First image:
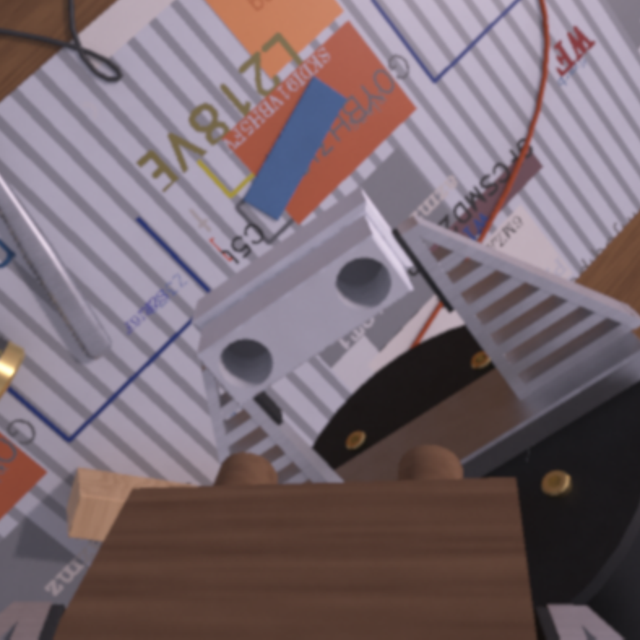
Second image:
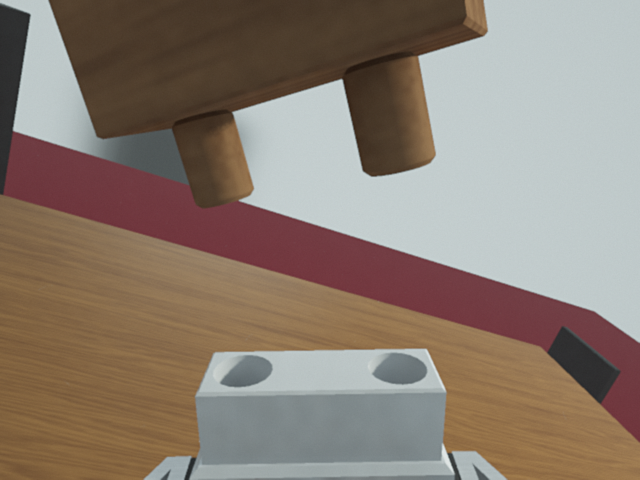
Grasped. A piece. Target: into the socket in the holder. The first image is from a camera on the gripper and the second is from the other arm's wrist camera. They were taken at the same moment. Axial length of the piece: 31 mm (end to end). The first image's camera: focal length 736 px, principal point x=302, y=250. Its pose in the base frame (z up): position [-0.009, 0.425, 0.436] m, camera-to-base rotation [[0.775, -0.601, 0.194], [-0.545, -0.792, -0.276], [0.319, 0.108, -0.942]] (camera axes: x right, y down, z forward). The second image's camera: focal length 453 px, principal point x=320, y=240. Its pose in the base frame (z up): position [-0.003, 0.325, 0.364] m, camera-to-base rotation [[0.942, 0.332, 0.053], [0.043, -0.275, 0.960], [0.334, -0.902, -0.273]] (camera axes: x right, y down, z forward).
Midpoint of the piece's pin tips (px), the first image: x=337, y=470
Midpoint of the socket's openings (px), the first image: x=303, y=324
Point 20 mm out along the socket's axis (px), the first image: x=308, y=386
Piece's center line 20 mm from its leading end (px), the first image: x=311, y=606
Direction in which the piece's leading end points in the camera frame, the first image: [0.17, -0.40, 0.90]
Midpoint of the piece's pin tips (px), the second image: x=304, y=186
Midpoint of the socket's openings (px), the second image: x=320, y=368
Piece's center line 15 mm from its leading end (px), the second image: x=269, y=49
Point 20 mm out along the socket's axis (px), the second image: x=318, y=237
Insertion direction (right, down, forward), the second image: [0.01, 0.96, 0.27]
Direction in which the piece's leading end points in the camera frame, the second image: [0.24, 0.94, 0.23]
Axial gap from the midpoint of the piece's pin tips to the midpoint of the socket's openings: 28.2 mm
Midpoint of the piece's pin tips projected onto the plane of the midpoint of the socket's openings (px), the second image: x=309, y=400
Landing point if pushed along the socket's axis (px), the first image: x=324, y=364
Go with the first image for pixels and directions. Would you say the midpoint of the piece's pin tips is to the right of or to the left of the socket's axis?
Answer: Right
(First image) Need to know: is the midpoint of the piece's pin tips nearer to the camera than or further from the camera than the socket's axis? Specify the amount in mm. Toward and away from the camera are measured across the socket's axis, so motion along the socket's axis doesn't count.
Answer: Further, 7.3 mm
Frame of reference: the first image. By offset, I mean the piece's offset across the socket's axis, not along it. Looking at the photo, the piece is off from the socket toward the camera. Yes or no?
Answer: No
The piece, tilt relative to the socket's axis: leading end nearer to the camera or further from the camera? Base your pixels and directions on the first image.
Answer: Nearer
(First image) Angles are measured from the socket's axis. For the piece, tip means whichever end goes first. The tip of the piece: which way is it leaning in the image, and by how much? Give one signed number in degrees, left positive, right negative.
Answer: -12.2°
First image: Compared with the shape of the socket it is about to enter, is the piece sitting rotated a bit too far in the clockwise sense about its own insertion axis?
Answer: Yes
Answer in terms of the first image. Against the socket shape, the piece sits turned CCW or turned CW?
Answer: CW
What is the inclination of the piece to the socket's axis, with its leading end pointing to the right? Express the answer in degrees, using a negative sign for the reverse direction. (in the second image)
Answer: 12.9
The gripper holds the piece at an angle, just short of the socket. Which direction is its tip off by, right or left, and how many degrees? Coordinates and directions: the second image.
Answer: Right, 12.9 degrees
